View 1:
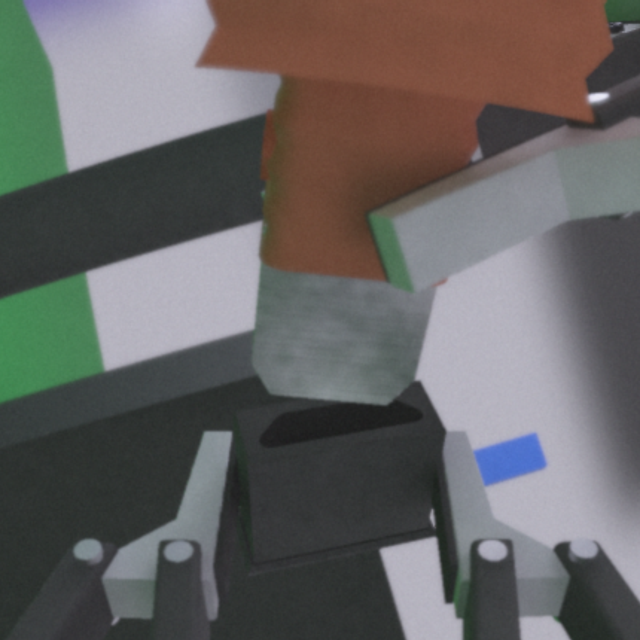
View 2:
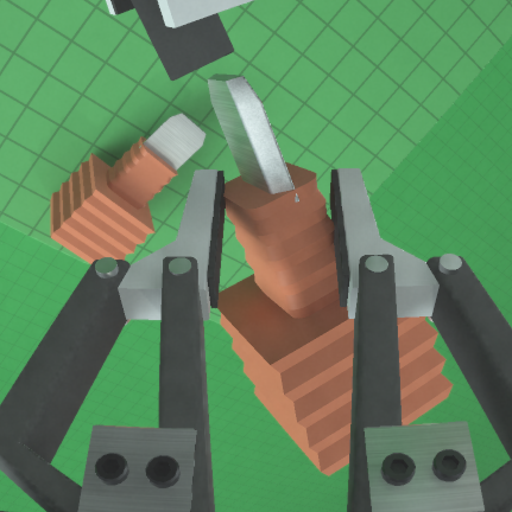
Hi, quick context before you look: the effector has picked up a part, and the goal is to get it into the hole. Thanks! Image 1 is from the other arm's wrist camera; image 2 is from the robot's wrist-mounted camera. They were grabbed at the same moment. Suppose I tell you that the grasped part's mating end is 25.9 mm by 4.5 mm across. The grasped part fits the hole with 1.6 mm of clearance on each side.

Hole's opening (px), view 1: (339, 419)
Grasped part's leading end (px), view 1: (328, 393)
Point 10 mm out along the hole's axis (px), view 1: (341, 375)
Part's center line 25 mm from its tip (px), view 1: (351, 257)
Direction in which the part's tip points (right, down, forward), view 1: [-0.12, 0.77, 0.63]
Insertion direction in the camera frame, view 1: [-0.02, 0.70, 0.71]
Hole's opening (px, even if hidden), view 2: (195, 49)
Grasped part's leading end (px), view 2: (222, 77)
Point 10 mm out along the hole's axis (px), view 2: (214, 89)
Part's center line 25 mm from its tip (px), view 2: (261, 176)
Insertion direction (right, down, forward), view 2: [-0.38, -0.82, -0.43]
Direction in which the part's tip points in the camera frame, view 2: [-0.34, -0.89, -0.31]
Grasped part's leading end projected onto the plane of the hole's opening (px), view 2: (205, 41)
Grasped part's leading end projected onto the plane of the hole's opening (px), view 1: (327, 433)
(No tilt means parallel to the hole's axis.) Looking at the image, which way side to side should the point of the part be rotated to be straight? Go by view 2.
Left
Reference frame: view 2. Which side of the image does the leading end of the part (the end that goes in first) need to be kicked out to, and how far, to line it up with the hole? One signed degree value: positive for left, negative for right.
4°
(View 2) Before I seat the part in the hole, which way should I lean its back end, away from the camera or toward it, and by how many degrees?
Away from the camera, by 7 degrees.
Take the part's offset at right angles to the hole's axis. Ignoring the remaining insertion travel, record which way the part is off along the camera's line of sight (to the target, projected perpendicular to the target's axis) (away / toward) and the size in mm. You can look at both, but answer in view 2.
Away, 2.9 mm
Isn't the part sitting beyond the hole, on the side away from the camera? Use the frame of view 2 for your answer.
Yes
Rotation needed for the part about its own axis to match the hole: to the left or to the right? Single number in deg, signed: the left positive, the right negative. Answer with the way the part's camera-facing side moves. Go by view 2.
+15
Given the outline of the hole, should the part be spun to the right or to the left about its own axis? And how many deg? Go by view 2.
Left, 15 deg
